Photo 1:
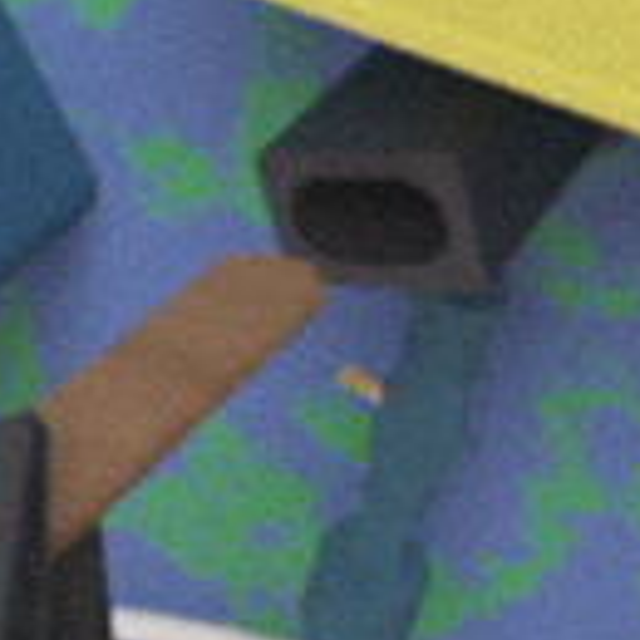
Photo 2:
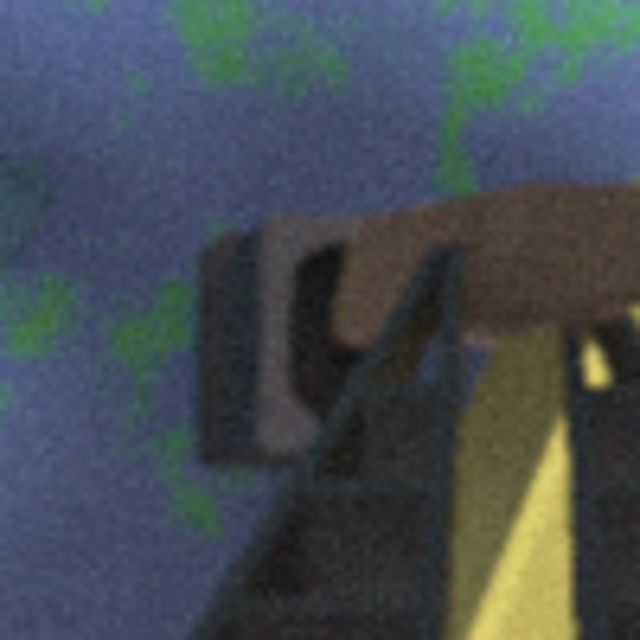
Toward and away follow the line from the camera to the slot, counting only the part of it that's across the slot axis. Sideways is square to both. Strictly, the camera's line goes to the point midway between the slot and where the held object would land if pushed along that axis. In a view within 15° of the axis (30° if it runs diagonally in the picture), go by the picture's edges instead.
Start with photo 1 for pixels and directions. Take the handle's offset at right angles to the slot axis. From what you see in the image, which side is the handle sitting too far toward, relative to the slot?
The left

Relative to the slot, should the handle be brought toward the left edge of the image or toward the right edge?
It should be brought toward the right edge.

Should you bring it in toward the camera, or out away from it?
In toward the camera

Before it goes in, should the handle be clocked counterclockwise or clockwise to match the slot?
counterclockwise

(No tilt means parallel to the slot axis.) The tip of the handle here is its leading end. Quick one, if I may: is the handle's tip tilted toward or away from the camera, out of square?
Away

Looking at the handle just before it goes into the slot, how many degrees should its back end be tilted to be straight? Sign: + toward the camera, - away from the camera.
-6.0°

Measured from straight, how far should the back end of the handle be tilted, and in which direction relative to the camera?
6.0°, away from the camera

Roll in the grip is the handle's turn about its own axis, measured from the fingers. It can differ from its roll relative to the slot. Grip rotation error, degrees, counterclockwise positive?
-13.5°

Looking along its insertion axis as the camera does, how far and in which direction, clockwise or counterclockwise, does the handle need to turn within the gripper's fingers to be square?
It needs to turn 13.5° counterclockwise in the fingers.

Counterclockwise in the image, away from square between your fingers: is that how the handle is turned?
No
